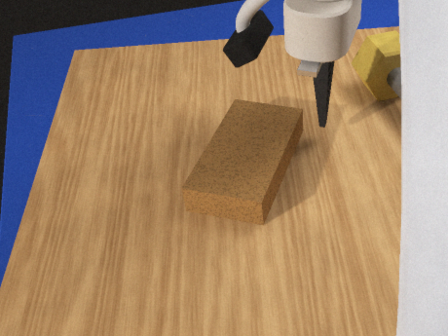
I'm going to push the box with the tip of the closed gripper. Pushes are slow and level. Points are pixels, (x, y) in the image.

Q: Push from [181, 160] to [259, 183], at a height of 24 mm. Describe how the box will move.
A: It slides, and turns counterclockwise by about 45° (seen from above).

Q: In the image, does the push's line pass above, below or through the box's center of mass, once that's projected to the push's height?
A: Below it

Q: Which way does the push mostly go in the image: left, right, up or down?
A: right
